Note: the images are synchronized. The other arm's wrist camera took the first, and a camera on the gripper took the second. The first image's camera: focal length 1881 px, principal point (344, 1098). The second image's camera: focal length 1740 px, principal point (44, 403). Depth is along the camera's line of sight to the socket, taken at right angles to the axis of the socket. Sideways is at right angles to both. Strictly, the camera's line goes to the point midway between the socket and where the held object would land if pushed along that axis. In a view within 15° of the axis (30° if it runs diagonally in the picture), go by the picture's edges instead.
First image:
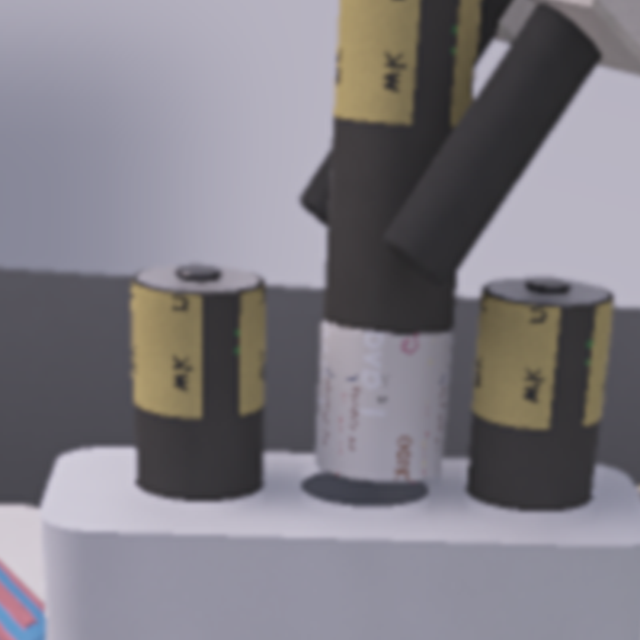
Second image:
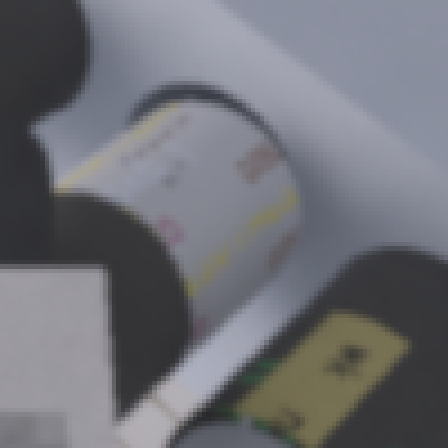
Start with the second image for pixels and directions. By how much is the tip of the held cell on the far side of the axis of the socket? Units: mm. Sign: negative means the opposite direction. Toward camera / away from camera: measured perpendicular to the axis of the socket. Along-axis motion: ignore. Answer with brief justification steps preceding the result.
The second image: tip at (211, 197), socket at (207, 178)
The first image: tip at (378, 468), socket at (364, 487)
Let g be the gap along the axis, d the offset away from the second image's camera, and s the offset downward in the second image
s ≈ 1.8 mm
In the second image it looks 0.9 mm out along the axis: 0.68 g + 0.74 d - 0.01 s = 0.9
In the first image it looks 3.0 mm out along the axis: 0.96 g - 0.27 d - 0.07 s = 3.0
Solving: g = 2.9 mm, d = -1.4 mm
Final answer: -1.4

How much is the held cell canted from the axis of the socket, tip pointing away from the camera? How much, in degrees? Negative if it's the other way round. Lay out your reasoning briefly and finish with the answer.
If it were straight, the held cell would be seen about 43° from end-on
It's seen about 38° from end-on
Its tail end leans 43 - 38 = 5° toward the camera, so its tip points away from the camera
Final answer: 5
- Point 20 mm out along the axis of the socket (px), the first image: (370, 361)
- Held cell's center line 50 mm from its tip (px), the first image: (401, 131)
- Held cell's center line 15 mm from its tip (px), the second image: (136, 259)
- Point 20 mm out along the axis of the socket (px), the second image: (97, 266)
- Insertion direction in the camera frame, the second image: [0.59, -0.51, 0.63]
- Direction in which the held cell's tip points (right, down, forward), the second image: [0.55, -0.48, 0.69]
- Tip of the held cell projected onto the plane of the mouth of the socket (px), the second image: (226, 185)
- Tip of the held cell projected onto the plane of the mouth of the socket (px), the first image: (377, 486)

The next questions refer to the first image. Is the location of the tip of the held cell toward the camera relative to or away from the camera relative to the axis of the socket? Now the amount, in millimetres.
Away, 0.9 mm
